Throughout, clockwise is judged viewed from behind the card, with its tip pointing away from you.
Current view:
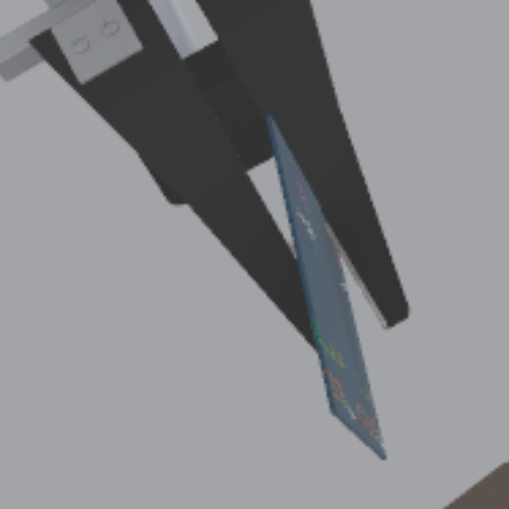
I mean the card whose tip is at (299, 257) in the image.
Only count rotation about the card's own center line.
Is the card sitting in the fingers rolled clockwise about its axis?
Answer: No

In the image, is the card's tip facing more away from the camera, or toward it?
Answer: Toward

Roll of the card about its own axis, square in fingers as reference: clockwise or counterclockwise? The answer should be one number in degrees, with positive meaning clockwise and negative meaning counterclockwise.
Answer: -17
